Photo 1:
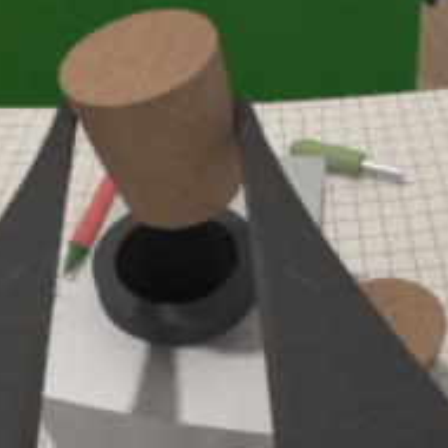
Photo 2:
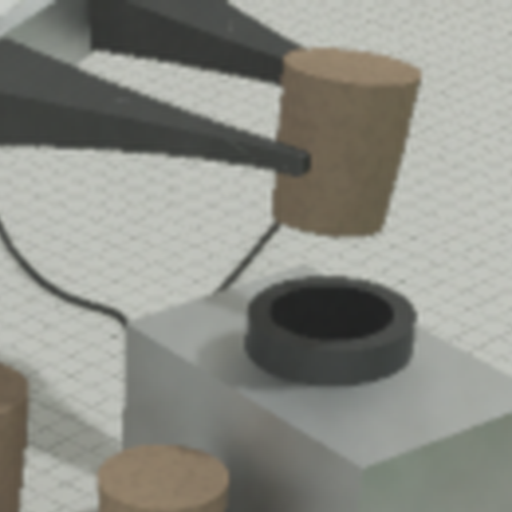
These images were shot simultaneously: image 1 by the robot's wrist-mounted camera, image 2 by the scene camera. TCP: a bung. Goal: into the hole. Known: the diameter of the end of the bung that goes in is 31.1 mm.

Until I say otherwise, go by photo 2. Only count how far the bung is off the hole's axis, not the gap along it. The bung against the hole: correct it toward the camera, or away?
away
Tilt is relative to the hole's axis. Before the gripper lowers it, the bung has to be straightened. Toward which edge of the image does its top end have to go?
Left
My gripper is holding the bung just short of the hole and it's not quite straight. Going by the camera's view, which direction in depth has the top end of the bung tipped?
Away from the camera
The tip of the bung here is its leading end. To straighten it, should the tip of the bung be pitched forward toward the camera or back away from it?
The tip should be pitched back away from the camera.
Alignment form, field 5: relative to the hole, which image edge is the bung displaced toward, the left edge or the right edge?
Left edge
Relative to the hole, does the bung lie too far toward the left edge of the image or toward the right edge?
It lies too far toward the left edge.
